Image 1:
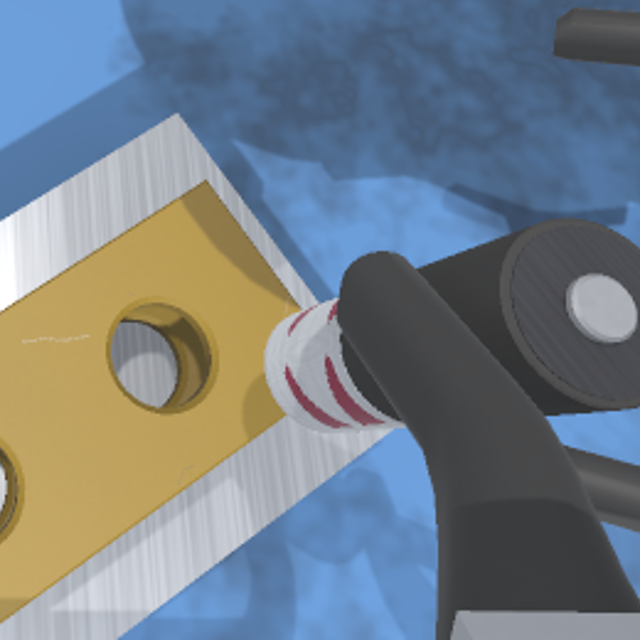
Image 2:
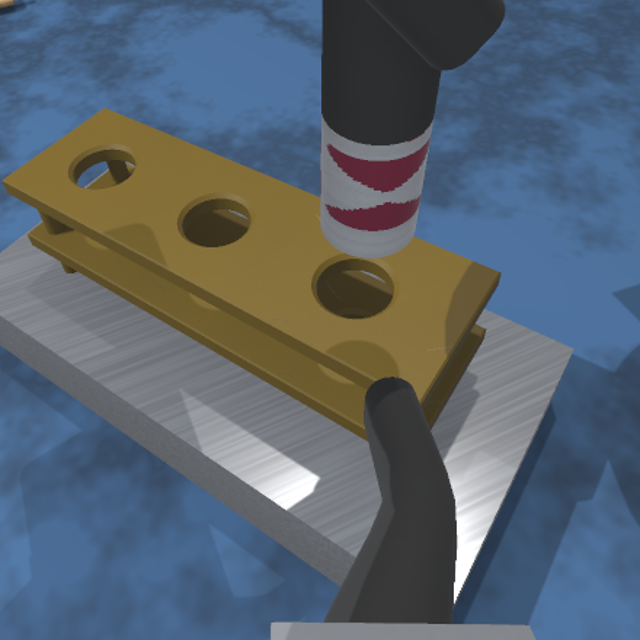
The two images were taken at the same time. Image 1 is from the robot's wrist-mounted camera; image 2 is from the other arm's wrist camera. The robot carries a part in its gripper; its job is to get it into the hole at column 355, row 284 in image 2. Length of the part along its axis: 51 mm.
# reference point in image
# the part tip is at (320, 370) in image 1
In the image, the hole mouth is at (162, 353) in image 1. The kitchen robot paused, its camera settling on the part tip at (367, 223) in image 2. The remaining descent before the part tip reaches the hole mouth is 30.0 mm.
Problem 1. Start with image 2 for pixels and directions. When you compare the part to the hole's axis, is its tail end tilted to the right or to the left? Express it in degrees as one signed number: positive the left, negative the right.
-1.5

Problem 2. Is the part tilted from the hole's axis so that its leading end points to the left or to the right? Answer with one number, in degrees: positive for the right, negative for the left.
-1.5
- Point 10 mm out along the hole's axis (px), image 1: (178, 346)

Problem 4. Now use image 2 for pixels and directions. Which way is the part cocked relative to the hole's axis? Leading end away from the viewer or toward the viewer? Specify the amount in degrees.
Away, 2.3 degrees
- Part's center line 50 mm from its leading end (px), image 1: (595, 309)
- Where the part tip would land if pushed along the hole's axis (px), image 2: (362, 339)

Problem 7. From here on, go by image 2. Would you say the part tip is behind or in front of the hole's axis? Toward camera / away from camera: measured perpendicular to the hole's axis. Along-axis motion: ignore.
In front

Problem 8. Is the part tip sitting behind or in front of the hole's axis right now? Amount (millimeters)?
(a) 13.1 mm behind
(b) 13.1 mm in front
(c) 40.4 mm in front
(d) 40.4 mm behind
b
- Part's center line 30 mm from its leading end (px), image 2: (382, 51)
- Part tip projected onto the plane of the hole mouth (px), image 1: (246, 388)
